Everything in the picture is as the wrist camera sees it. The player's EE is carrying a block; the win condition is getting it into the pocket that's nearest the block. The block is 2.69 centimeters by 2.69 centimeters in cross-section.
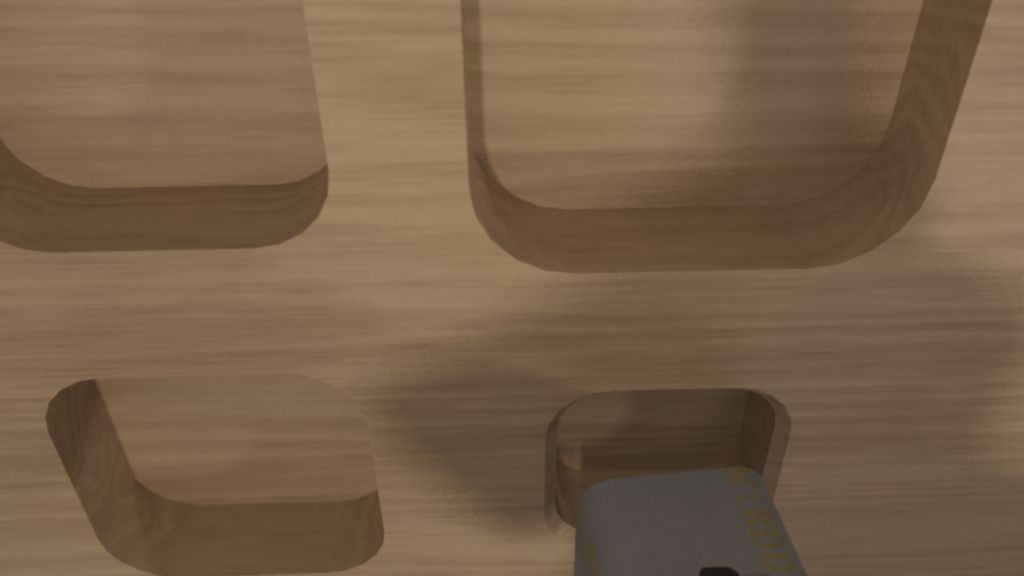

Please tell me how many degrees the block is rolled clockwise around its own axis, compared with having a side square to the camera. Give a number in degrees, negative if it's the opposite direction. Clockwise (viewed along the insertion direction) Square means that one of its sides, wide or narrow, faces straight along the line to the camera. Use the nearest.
16
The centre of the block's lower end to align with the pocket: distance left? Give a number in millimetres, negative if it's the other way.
-1
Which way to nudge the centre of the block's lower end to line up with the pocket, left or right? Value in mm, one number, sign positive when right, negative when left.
1
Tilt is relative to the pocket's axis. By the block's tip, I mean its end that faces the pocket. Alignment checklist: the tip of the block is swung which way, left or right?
left
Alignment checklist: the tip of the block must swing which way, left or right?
right
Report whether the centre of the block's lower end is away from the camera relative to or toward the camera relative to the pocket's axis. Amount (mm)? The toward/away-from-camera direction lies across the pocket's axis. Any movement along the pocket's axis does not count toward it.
Away, 5 mm
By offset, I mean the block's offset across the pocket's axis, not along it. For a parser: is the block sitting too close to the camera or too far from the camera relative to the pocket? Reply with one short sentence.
It is too far from the camera.
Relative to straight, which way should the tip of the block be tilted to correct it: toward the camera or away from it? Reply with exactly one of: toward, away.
toward
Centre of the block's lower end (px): (665, 536)
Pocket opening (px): (662, 474)
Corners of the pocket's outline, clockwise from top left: (559, 401), (787, 395), (752, 537), (554, 542)
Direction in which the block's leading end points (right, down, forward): [-0.12, -0.56, 0.82]
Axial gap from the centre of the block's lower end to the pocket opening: 7 mm
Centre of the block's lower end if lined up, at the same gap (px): (670, 514)
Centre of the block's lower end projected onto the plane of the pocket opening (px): (658, 496)
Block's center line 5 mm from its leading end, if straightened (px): (671, 566)
